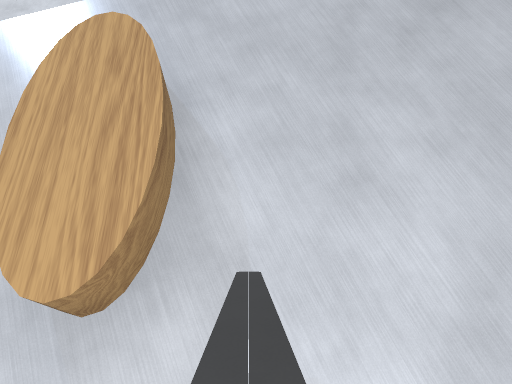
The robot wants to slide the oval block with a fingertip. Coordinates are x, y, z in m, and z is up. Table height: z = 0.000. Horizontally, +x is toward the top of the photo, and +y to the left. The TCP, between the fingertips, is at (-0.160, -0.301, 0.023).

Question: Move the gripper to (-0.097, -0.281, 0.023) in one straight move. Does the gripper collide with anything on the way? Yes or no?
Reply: No

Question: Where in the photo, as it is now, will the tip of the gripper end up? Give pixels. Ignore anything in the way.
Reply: (214, 166)

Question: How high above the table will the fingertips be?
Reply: 0.023 m

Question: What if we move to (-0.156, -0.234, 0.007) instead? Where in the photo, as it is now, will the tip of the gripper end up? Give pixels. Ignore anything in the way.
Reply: (122, 276)

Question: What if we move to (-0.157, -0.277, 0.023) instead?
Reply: (199, 270)
